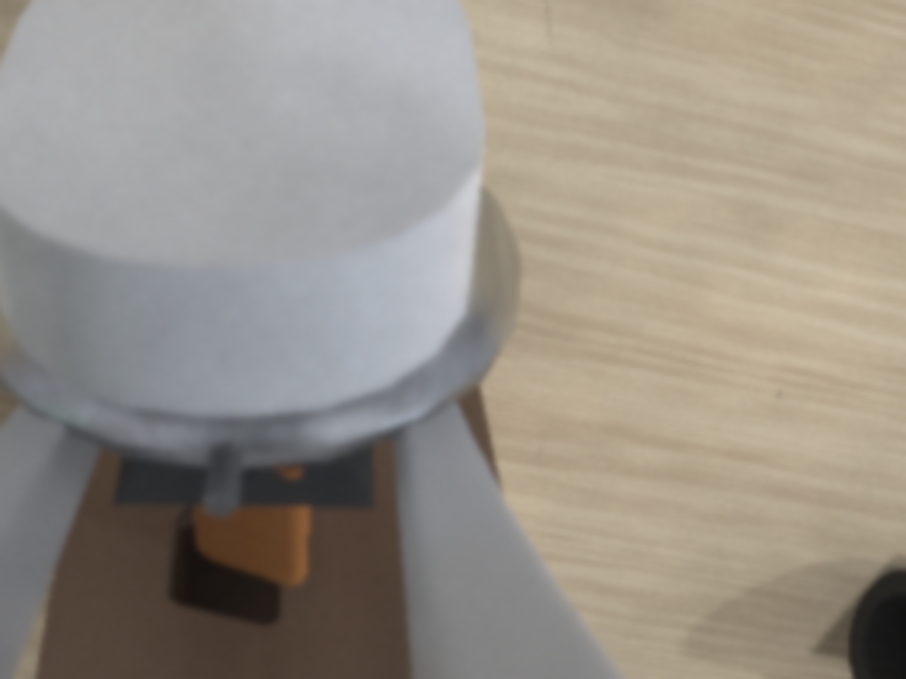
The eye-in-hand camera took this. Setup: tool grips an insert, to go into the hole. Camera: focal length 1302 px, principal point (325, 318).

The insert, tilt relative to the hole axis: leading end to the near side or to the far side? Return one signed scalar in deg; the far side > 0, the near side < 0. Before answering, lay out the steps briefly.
If it were straight, the insert would be seen about 46° from end-on
It's seen about 42° from end-on
Its back end leans 46 - 42 = 4° to the near side, so its leading end points to the far side
Final answer: 4
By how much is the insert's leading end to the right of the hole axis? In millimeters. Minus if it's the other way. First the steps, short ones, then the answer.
Leading end at (255, 503), hole at (224, 542)
Gap along the axis ≈ 2.9 mm
Pushed straight in, it lands at (258, 524)
Its miss has a component of 35.5 px right
Scale that way ≈ 9.83 px/mm
Offset = 35.5 / 9.83 = 3.6 mm
Final answer: 3.6
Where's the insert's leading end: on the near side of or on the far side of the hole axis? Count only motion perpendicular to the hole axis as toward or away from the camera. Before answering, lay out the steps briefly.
Leading end at (255, 503), hole at (224, 542)
Gap along the axis ≈ 2.9 mm
Pushed straight in, it lands at (258, 524)
Its miss has a component of 12.8 px to the far side
Scale that way ≈ 7.07 px/mm
Offset = 12.8 / 7.07 = 1.8 mm
Final answer: far side
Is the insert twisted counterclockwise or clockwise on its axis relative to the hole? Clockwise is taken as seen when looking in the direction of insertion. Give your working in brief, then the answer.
Across its leading end, its midline runs from (205, 503) to (305, 504)
Matched to the hole, that would run from (205, 505) to (305, 502)
So it's rolled about 3° clockwise
Final answer: clockwise
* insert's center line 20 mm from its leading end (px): (249, 356)
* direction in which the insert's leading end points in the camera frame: [-0.01, 0.77, 0.64]
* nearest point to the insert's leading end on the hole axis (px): (221, 521)
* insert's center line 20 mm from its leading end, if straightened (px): (236, 348)
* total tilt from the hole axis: 5°
